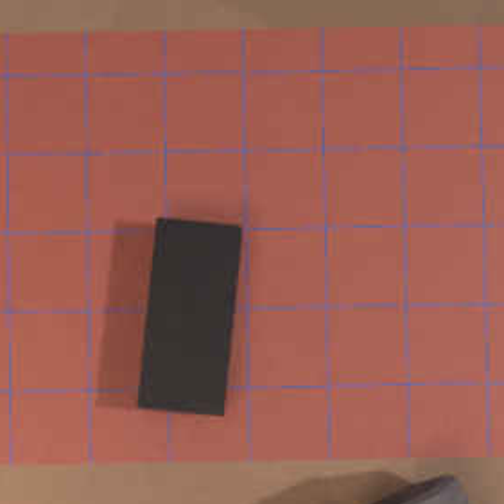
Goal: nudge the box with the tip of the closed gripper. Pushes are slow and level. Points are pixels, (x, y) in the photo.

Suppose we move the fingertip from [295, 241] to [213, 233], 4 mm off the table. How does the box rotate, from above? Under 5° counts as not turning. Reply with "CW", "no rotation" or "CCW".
CCW
